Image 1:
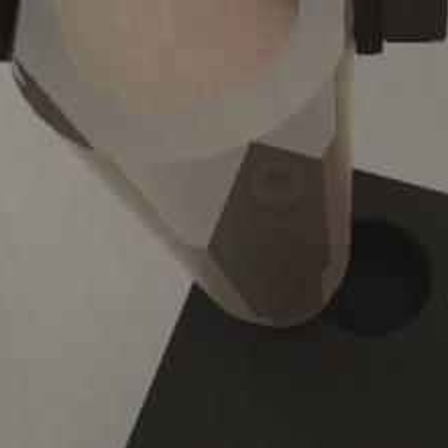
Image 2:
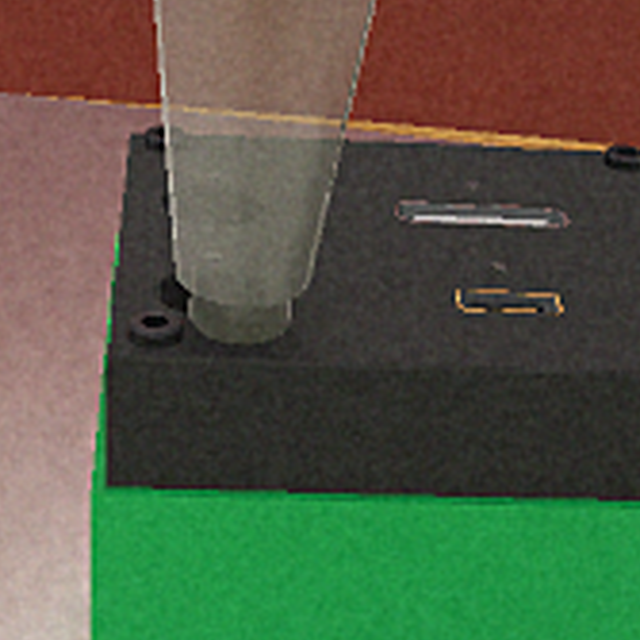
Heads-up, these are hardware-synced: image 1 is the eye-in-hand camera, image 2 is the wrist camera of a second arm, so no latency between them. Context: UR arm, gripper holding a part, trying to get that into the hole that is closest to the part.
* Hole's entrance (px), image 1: (369, 275)
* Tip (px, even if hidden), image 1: (283, 277)
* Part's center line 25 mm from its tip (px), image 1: (242, 170)
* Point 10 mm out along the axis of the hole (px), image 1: (367, 236)
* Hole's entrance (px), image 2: (212, 291)
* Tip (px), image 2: (239, 319)
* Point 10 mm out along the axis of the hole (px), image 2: (215, 217)
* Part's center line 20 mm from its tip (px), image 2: (250, 169)
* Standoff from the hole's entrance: 0.6 mm
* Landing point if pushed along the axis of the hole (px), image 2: (239, 324)
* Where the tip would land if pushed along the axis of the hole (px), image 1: (283, 279)
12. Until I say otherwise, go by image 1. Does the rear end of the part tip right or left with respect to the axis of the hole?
Left
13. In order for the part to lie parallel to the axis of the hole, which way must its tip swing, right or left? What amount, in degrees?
4.0 degrees left
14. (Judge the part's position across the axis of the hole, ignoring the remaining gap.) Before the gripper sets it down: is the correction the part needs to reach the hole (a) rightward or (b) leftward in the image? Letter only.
a
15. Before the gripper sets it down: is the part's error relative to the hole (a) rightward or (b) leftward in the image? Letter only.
b
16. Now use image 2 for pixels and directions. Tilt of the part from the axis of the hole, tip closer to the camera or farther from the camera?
Farther
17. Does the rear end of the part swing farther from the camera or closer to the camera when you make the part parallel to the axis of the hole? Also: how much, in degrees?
3.9 degrees farther
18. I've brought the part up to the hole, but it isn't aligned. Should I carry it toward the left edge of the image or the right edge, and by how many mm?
The left edge, 3.5 mm
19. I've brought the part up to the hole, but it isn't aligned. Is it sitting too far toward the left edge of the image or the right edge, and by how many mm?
The right edge, 3.5 mm
